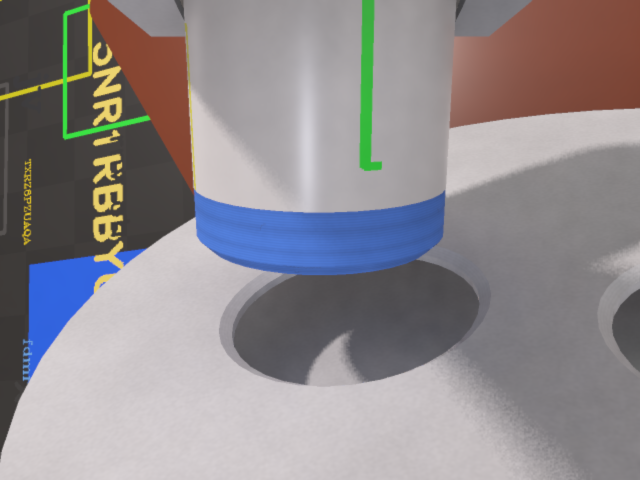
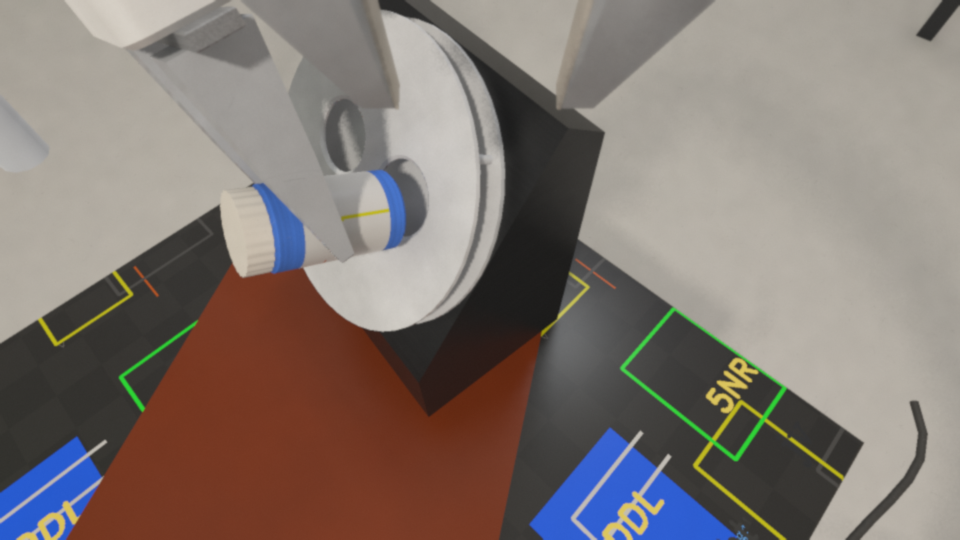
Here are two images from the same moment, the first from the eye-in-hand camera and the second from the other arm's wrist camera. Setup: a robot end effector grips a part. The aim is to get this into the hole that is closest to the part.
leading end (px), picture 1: [320, 238]
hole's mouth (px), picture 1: [351, 300]
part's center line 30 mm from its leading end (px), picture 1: [320, 65]
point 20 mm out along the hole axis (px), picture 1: [333, 198]
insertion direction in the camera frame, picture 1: [0.18, 0.89, 0.41]
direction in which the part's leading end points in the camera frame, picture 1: [0.00, 0.96, 0.29]
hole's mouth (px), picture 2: [399, 198]
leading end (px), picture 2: [387, 209]
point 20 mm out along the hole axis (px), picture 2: [371, 199]
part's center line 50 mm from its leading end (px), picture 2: [298, 223]
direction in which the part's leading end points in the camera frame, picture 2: [0.79, -0.21, 0.58]
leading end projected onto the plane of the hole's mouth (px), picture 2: [402, 208]
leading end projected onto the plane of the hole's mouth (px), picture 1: [330, 290]
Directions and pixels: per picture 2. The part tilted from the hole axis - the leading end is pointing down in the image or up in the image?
up
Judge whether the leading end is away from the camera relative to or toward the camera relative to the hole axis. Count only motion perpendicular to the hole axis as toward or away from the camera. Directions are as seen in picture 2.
toward
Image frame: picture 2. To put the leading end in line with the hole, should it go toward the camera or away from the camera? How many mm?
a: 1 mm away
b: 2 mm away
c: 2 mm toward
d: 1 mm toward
b
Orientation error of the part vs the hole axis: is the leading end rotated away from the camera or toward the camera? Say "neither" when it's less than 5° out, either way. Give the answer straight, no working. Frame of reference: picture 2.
toward
